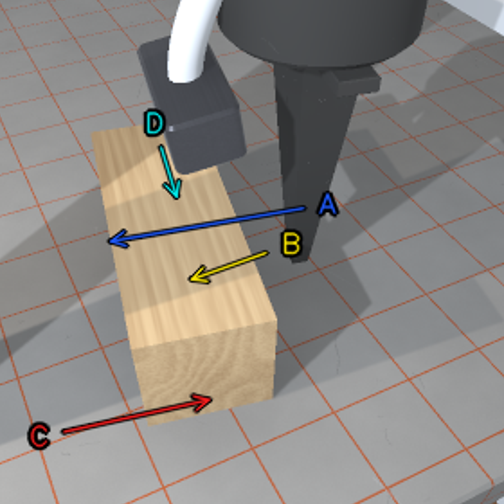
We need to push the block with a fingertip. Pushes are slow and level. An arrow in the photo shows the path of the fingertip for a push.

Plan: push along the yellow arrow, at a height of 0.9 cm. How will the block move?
It slides along with almost no turn.
